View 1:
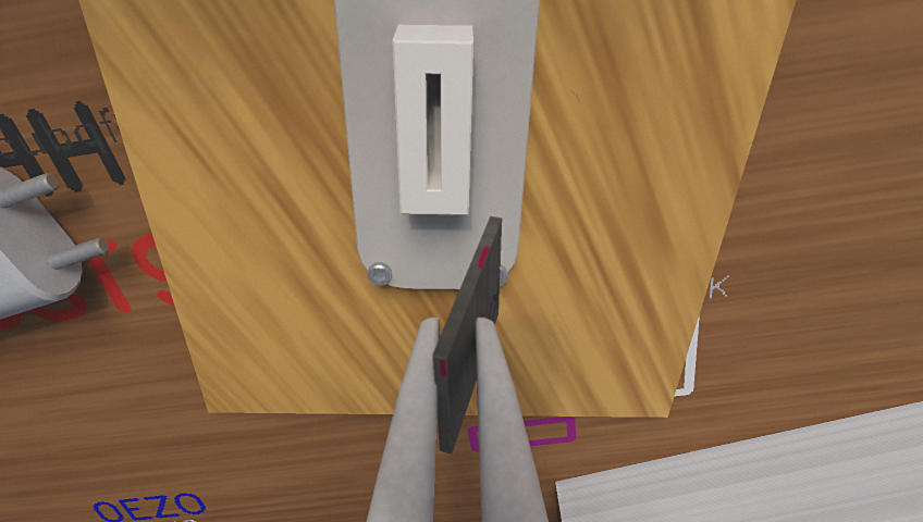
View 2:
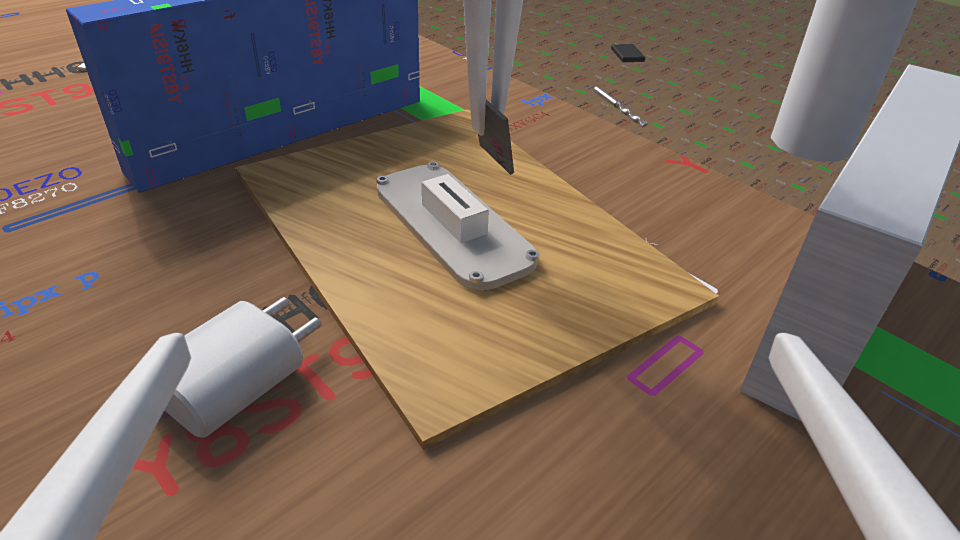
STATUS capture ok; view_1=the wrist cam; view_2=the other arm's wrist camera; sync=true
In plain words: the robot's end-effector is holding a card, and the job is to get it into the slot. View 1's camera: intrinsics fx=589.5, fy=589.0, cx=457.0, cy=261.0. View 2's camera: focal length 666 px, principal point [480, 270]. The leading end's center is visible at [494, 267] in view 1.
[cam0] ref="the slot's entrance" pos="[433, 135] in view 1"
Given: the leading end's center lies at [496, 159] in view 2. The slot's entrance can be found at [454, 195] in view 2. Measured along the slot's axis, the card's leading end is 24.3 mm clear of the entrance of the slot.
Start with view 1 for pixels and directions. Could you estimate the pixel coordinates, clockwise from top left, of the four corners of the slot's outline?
[425, 74], [440, 74], [440, 190], [427, 190]

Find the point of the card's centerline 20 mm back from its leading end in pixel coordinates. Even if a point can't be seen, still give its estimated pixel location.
[465, 348]

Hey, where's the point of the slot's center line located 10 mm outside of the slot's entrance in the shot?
[431, 155]

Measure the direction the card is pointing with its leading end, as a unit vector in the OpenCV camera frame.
[0.28, -0.64, 0.71]

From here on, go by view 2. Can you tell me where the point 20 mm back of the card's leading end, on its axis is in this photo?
[491, 125]

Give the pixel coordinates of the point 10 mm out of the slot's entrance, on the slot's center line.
[454, 177]

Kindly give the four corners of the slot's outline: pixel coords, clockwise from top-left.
[438, 183], [443, 182], [470, 207], [465, 208]

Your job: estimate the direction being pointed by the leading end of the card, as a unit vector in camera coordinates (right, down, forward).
[0.12, 0.56, 0.82]

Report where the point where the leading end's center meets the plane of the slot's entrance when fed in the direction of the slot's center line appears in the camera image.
[493, 204]

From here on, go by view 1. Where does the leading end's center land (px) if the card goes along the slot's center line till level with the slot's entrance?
[489, 205]

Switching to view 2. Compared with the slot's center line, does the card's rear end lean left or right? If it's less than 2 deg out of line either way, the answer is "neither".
Left

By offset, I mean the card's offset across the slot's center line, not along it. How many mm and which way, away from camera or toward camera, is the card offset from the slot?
6.7 mm toward the camera.

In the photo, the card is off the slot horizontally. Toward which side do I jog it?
The left side

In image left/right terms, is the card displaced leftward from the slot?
No

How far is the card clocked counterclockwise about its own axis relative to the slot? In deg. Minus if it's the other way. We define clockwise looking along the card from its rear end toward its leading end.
1

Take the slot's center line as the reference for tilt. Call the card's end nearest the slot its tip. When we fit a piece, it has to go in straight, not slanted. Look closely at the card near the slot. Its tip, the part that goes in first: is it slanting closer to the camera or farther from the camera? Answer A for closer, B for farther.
B

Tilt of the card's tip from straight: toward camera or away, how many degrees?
Away, 16°
